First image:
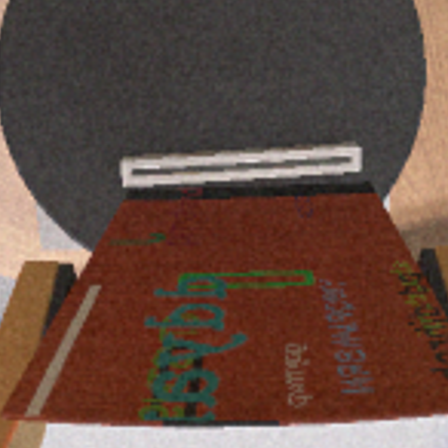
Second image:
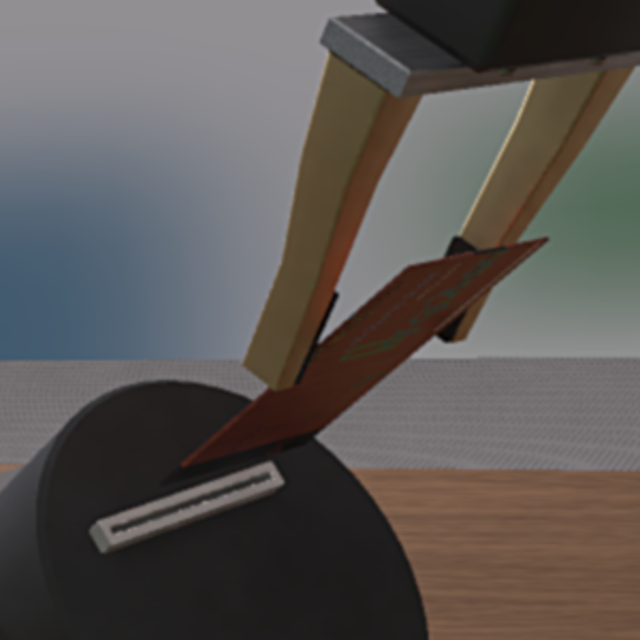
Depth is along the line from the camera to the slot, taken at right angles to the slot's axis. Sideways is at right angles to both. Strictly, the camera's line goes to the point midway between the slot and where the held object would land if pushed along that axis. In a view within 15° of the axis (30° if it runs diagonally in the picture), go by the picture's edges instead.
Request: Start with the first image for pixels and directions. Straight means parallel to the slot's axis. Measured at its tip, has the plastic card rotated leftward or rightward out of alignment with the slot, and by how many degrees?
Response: Rightward, 6°

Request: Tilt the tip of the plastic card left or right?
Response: Left
